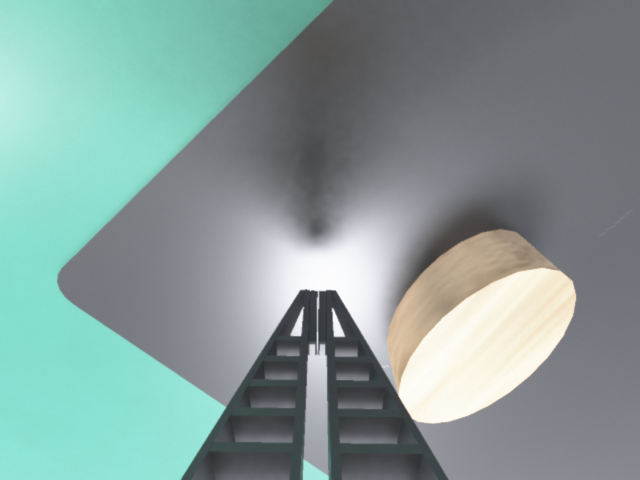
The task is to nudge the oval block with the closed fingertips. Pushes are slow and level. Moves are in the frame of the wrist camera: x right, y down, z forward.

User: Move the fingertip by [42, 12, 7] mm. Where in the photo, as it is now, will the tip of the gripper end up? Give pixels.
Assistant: [445, 329]

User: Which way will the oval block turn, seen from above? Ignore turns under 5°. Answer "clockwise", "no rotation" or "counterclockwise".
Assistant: no rotation

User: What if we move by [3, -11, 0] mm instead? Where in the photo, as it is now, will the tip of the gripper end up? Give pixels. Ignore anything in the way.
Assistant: [327, 260]
